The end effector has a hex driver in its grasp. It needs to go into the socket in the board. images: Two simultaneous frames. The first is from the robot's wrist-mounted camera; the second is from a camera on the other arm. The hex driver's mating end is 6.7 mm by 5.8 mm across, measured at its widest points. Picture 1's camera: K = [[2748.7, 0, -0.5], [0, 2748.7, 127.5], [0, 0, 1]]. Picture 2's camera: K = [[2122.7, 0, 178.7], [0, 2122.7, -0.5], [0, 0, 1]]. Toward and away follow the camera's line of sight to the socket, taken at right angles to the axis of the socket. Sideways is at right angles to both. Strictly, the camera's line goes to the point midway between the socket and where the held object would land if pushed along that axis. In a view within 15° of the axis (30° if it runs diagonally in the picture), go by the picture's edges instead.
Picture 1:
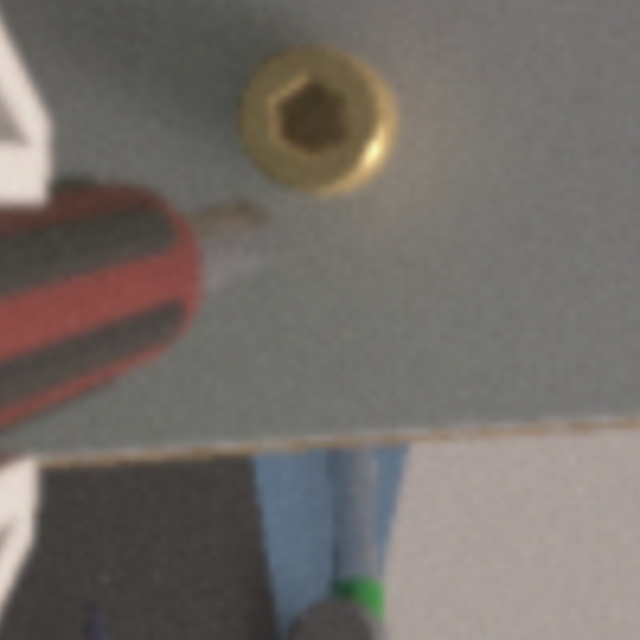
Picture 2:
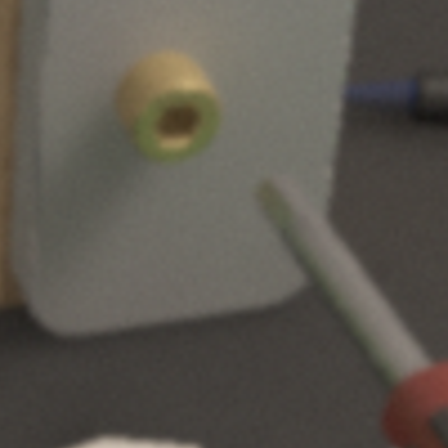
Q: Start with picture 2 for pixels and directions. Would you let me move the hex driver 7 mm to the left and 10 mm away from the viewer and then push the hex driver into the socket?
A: Not yet. That move goes the wrong way. Tilt the hex driver's tail end 2° to the left and 3° toward the viewer, pivoting on its tip. Roll it 7° anticlockwise, as seen from its tail end. Move the hex driver 7 mm to the left and 10 mm toward the viewer. Then push it straight in.
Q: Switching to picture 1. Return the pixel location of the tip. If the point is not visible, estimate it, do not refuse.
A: [244, 236]
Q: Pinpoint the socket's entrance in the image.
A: [309, 118]
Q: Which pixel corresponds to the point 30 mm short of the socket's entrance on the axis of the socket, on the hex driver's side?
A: [251, 100]
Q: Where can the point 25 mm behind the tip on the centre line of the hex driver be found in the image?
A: [180, 254]
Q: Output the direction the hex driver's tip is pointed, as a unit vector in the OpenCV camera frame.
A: [0.29, -0.02, 0.96]
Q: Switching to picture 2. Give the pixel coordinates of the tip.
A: [273, 189]
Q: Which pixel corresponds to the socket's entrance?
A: [178, 125]
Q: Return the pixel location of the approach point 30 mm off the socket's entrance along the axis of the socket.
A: [251, 246]
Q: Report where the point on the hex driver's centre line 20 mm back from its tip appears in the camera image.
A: [334, 274]
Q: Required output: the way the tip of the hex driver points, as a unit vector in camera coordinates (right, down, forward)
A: [-0.38, -0.51, 0.77]
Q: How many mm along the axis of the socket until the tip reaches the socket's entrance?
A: 12 mm
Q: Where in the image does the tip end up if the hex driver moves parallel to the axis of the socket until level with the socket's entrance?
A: [244, 144]
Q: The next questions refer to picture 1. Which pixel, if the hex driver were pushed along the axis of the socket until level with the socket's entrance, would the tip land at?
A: [267, 237]
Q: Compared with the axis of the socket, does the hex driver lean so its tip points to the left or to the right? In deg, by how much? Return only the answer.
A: 1° right
